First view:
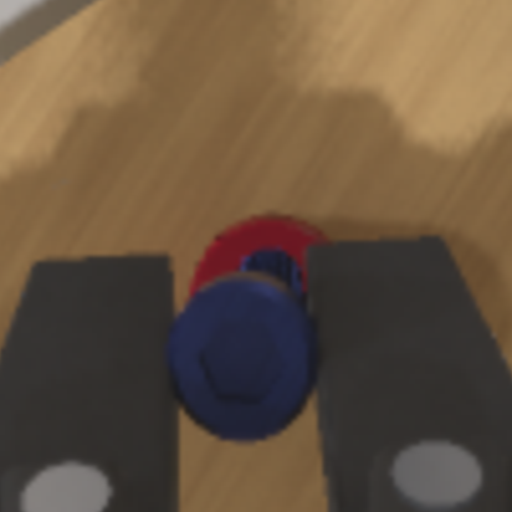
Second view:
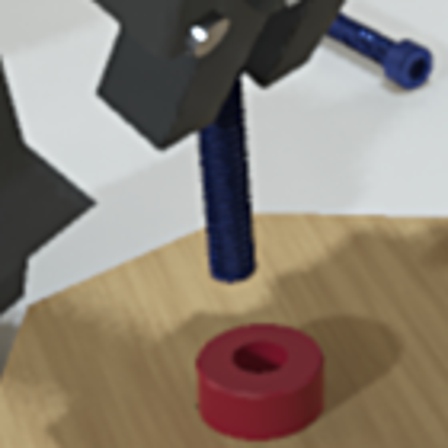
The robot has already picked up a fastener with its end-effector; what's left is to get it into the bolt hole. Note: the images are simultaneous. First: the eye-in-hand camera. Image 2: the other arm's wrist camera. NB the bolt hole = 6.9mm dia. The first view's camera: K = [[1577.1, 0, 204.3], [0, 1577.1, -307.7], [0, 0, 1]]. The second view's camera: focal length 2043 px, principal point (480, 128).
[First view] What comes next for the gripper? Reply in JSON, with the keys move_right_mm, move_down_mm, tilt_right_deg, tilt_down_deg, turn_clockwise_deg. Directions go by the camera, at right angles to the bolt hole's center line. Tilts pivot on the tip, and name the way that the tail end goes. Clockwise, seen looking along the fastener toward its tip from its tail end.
{"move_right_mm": 0.1, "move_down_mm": 3.7, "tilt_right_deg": 2, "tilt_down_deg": 1, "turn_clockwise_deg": 0}
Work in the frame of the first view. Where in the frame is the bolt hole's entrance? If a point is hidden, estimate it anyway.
(272, 310)
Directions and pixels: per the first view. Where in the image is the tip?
(270, 283)
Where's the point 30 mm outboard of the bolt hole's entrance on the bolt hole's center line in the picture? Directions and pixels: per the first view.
(270, 371)
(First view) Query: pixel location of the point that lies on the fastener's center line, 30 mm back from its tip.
(250, 336)
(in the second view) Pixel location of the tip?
(233, 271)
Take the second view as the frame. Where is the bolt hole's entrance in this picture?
(260, 357)
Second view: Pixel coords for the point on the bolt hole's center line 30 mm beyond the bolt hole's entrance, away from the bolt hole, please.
(252, 141)
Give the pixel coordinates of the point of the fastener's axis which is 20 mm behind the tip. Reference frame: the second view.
(221, 126)
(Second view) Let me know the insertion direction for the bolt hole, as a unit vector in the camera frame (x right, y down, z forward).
[-0.02, 0.88, 0.48]
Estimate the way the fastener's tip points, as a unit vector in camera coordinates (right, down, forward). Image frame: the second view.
[0.01, 0.87, 0.50]
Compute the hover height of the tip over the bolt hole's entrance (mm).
11.0 mm
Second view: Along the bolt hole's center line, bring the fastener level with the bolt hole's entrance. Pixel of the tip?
(236, 347)
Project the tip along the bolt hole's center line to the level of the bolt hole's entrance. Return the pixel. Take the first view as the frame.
(271, 267)
